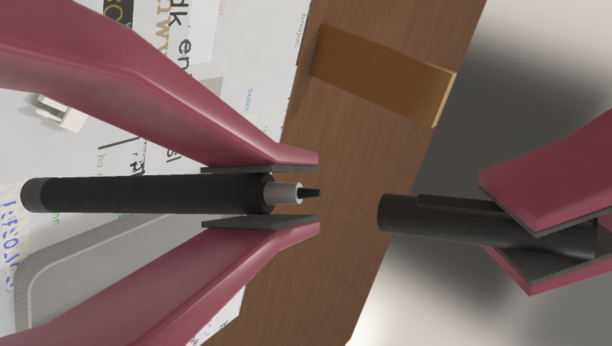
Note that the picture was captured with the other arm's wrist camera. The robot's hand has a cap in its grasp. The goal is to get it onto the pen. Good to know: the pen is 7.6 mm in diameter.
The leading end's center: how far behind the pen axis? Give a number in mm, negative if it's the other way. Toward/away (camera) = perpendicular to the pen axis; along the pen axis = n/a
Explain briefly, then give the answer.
Leading end at (382, 212), pen at (320, 193)
Gap along the axis ≈ 19.2 mm
Pushed straight on, it lands at (323, 211)
Its miss has a component of 2.5 px away from the viewer
Scale that way ≈ 1.1 px/mm
Offset = 2.5 / 1.1 = 2.3 mm
Answer: 2.3
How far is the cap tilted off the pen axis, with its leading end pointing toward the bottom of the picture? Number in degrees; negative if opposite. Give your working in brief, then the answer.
Leading end at (382, 212)
50 mm back along its center line: (572, 234)
If it were straight, that would be at (571, 213)
The difference has a component of 20.1 px toward the bottom of the picture
At about 3.88 px/mm, that's 20.1 / 3.88 = 5.2 mm
Its back end leans asin(5.2 / 50) = 6° that way, so its leading end points toward the top of the picture
Answer: -6
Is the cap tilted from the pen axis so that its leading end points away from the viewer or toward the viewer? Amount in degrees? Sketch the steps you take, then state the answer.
Leading end at (382, 212)
50 mm back along its center line: (572, 234)
If it were straight, that would be at (571, 213)
The difference has a component of 2.0 px toward the viewer
At about 0.57 px/mm, that's 2.0 / 0.57 = 3.5 mm
Its back end leans asin(3.5 / 50) = 4° that way, so its leading end points away from the viewer
Answer: 4° away
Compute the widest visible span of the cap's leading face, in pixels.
38
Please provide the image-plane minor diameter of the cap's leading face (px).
11
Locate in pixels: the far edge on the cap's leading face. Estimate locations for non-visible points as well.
(388, 211)
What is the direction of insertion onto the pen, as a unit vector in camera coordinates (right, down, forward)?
[-0.93, 0.02, 0.38]
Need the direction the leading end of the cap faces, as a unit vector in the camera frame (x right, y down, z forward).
[-0.89, -0.08, 0.44]
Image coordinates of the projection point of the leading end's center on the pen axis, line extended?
(380, 192)
